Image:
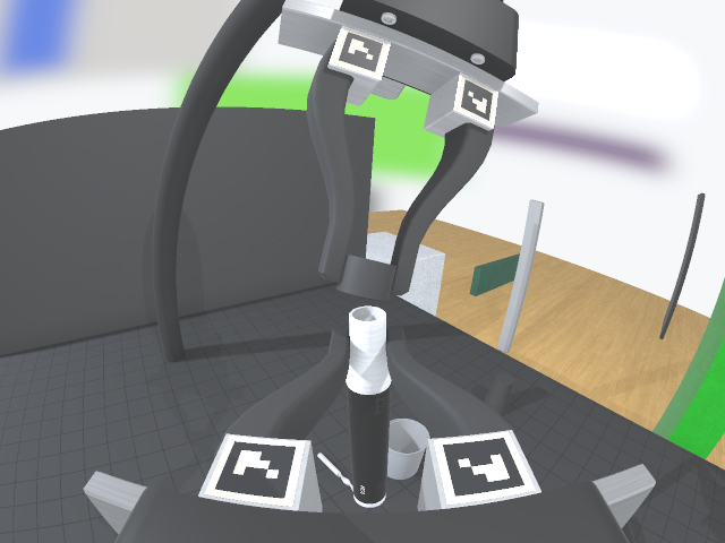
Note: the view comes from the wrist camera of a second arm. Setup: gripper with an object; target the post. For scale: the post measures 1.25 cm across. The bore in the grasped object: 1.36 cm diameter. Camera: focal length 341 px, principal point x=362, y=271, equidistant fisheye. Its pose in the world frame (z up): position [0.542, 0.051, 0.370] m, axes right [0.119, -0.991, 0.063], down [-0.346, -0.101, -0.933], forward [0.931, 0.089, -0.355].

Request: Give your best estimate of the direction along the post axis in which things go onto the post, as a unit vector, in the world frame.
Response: [0.00, -0.08, -1.00]
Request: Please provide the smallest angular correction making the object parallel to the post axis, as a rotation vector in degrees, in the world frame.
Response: [-12, -20, 2]
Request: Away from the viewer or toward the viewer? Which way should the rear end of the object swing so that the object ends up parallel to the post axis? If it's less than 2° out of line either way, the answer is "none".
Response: Toward
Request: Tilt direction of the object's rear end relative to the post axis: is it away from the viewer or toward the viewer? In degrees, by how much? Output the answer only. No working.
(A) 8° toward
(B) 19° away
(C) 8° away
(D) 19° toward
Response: B
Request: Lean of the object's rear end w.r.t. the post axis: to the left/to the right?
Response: Right
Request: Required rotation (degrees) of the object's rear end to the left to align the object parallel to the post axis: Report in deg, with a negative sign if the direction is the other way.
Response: 14
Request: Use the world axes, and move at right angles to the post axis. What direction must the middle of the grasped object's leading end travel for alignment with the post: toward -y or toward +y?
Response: -y
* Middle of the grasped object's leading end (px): x=362, y=295
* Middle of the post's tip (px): x=367, y=314
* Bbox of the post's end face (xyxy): [348, 305, 386, 323]
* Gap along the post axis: 0.70 cm
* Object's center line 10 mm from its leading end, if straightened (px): x=361, y=266
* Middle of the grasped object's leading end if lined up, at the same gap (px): x=367, y=294
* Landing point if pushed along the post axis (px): x=362, y=314
